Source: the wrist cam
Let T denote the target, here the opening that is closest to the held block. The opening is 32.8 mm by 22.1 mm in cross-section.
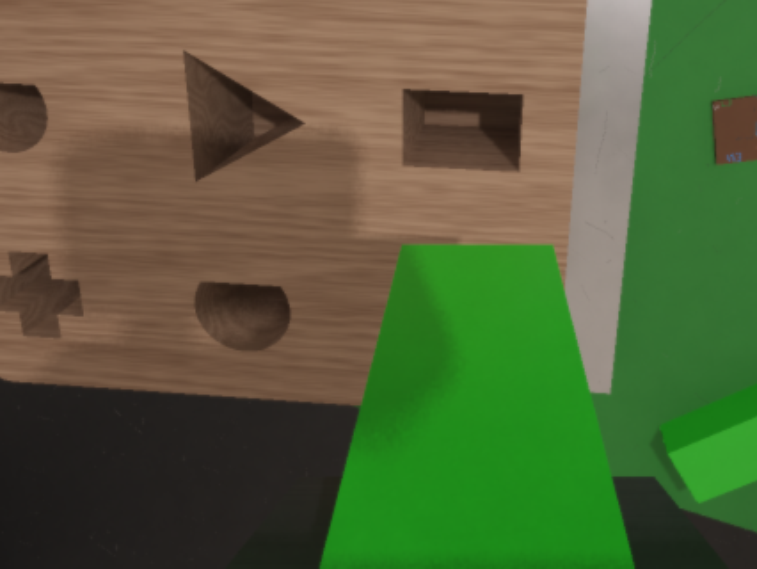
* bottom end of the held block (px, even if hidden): (477, 284)
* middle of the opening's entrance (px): (461, 131)
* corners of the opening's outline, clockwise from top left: (402, 88), (523, 94), (519, 172), (402, 166)
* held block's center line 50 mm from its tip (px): (477, 493)
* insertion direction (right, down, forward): [0.06, -0.29, 0.96]
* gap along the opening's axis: 64.8 mm
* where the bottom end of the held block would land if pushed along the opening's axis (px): (491, 171)
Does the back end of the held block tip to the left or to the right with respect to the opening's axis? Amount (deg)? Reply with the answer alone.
right, 3.4 degrees
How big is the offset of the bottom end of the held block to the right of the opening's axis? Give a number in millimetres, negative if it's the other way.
10.4
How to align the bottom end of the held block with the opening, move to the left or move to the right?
left
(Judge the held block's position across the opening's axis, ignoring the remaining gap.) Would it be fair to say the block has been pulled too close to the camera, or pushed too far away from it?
pushed
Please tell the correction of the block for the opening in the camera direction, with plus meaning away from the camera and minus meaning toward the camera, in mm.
-9.6 mm
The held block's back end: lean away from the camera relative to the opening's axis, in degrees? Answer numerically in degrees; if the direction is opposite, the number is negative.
-1.0
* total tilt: 3.5 degrees
